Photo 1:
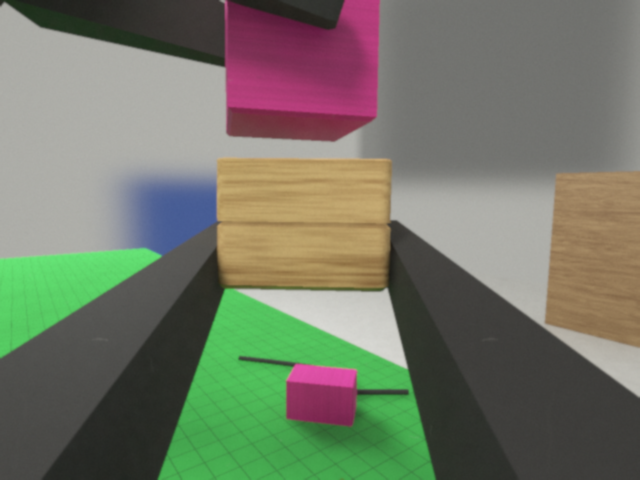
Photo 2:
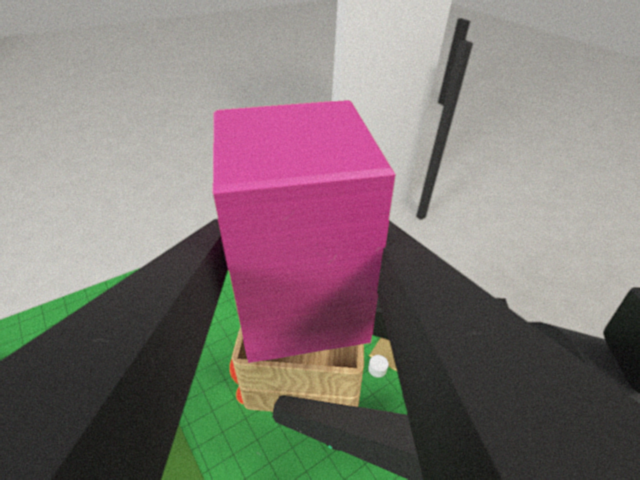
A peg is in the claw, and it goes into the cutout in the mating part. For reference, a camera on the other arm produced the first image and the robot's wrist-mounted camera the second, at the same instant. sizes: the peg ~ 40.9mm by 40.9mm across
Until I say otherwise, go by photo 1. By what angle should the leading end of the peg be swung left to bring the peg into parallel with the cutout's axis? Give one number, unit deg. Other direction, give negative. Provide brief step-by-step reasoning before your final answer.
Leading end at [292, 129]
30 mm back along its center line: [293, 31]
If it were straight, that would be at [293, 31]
The difference has a component of 0.0 px right
At about 3.21 px/mm, that's 0.0 / 3.21 = 0.0 mm
Its rear end leans asin(0.0 / 30) = 0° that way
Answer: 0
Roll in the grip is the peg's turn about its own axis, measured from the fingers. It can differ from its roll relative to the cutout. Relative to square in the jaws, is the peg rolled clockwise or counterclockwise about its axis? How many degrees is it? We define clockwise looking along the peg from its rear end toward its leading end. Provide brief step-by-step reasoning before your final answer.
Across its leading end, its midline runs from [230, 126] to [350, 133]
Square in the fingers, that would run from [231, 128] to [352, 131]
So it's rolled about 9° counterclockwise
Answer: Counterclockwise, 9°
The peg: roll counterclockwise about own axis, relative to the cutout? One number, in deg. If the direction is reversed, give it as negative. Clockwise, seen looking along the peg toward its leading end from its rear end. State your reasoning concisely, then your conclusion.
Across its leading end, its midline runs from [230, 126] to [350, 133]
Matched to the cutout, that would run from [232, 129] to [353, 130]
So it's rolled about 16° counterclockwise
Answer: +16
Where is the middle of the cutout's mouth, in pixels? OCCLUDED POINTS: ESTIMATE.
[308, 166]
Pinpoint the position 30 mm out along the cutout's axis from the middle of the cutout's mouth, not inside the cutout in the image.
[309, 70]
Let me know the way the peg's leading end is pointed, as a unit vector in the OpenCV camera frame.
[-0.01, 1.00, 0.08]
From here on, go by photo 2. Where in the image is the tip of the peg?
[301, 306]
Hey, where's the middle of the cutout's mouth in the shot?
[303, 315]
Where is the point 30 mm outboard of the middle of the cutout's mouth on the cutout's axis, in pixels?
[301, 261]
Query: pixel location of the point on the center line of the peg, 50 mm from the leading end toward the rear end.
[296, 195]
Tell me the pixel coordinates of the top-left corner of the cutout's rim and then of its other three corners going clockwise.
[260, 272], [359, 278], [357, 368], [236, 358]
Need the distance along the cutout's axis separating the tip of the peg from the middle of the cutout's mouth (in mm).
11.5 mm
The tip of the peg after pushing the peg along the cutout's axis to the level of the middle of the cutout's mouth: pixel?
[302, 326]
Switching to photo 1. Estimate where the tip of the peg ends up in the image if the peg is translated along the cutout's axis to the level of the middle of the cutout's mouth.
[292, 166]
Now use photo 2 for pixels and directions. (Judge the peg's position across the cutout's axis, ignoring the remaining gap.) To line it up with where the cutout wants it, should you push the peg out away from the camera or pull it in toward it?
Push out
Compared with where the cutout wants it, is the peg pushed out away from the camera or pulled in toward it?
Pulled in
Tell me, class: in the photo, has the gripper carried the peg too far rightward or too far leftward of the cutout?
It has carried it too far leftward.
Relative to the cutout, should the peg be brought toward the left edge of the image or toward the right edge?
It should be brought toward the right edge.
